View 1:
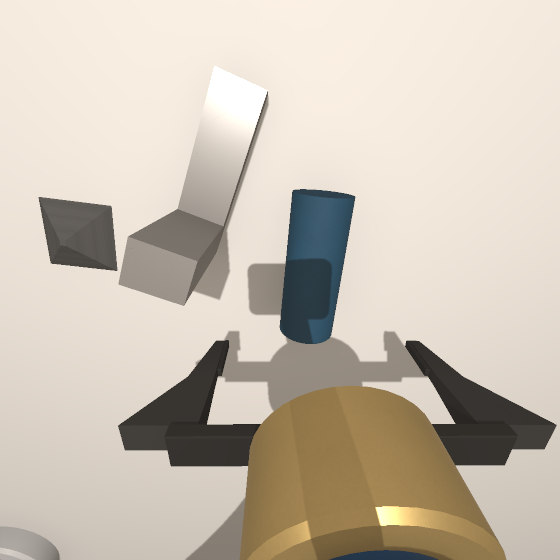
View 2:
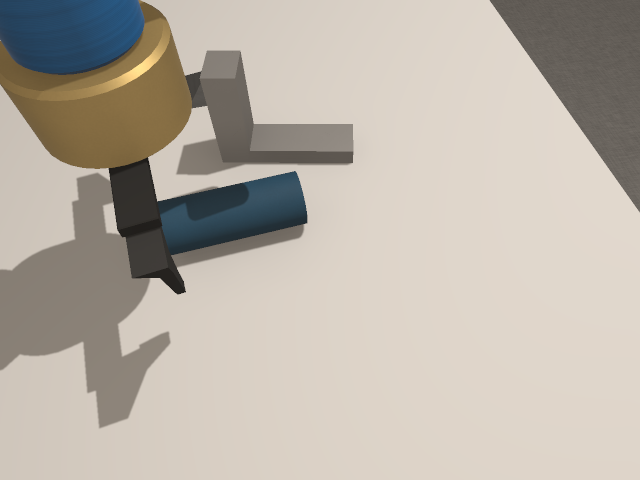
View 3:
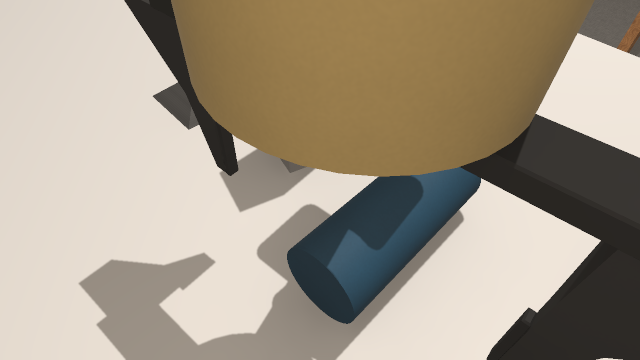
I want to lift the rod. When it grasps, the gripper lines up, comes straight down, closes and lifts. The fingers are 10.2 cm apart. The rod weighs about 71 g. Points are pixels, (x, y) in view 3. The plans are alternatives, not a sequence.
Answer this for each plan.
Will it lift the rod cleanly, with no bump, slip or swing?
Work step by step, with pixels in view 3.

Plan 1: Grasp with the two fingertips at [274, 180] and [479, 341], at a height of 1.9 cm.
Way in: clear.
The fingers overlap it by 1.6 cm from their tips.
Width at the pads: 3.3 cm
Once gripped, the pads press on it about 5° from head-on.
Weight: about 71 g
Center of mass: [390, 219], 2.0 cm horizontally from the middle of where it's gripped
The pads can hold that.
Answer: Yes

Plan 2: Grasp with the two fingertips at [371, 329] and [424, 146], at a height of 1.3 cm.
Way in: clear.
The fingers overlap it by 2.2 cm from their tips.
They meet a corner or a slope.
That's too steep for friction to hold.
Answer: No

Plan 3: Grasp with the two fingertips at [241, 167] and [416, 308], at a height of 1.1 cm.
Way in: clear.
The fingers overlap it by 2.3 cm from their tips.
Width at the pads: 3.4 cm
Once gripped, the pads press on it about 5° from head-on.
Weight: about 71 g
Center of mass: [390, 219], 2.2 cm horizontally from the middle of where it's gripped
The pads can hold that.
Answer: Yes

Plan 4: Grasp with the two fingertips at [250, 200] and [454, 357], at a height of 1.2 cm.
Way in: clear.
The fingers overlap it by 2.2 cm from their tips.
Width at the pads: 3.3 cm
Once gripped, the pads press on it about 5° from head-on.
Weight: about 71 g
Center of mass: [390, 219], 3.0 cm horizontally from the middle of where it's gripped
The pads can hold that.
Answer: Yes
